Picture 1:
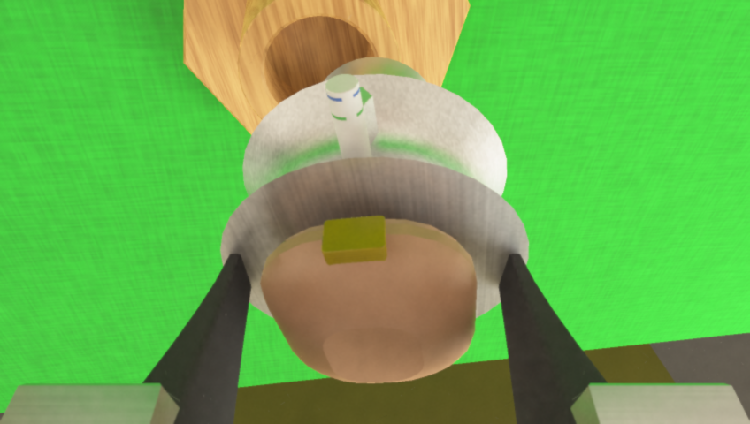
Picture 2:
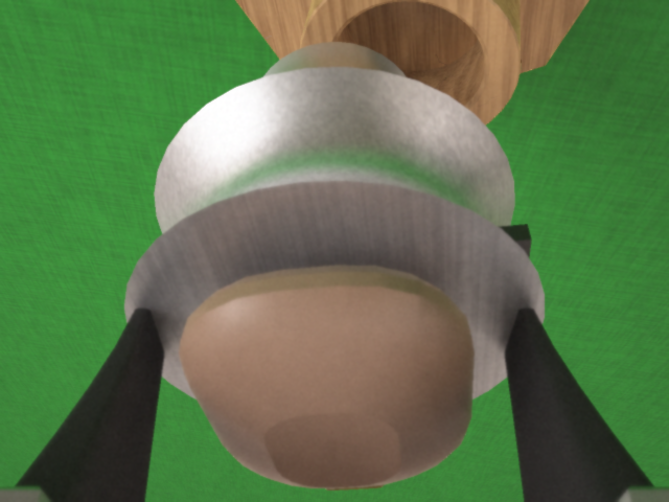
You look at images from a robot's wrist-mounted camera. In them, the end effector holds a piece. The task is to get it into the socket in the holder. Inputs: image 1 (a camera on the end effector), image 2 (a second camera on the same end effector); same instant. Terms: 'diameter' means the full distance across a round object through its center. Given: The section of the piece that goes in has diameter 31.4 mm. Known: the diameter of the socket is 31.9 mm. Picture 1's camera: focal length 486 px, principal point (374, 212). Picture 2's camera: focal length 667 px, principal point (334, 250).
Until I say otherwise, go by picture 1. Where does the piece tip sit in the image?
(374, 107)
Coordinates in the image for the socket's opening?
(321, 74)
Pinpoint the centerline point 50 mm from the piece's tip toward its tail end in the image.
(374, 260)
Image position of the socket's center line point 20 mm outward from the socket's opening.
(326, 108)
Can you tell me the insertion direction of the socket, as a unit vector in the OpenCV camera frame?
[-0.15, -0.65, 0.75]
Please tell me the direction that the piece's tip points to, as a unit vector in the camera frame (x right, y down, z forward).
[0.00, -0.74, 0.67]
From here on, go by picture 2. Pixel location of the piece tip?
(334, 111)
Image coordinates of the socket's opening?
(407, 71)
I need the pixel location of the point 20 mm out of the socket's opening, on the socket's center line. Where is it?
(398, 139)
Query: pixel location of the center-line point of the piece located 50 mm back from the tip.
(334, 320)
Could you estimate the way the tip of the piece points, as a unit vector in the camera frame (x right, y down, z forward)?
[0.00, -0.74, 0.67]
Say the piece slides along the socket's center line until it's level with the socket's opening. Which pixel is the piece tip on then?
(346, 55)
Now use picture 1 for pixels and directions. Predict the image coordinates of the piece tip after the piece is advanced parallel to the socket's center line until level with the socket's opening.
(366, 79)
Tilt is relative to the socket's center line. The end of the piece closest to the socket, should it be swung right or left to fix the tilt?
It should be swung left.
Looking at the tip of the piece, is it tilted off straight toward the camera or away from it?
Toward
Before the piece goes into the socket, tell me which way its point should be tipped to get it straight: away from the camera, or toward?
Away
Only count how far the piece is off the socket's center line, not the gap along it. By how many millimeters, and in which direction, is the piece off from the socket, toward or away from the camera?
4.7 mm away from the camera
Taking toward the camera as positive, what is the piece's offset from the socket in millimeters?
-4.7 mm
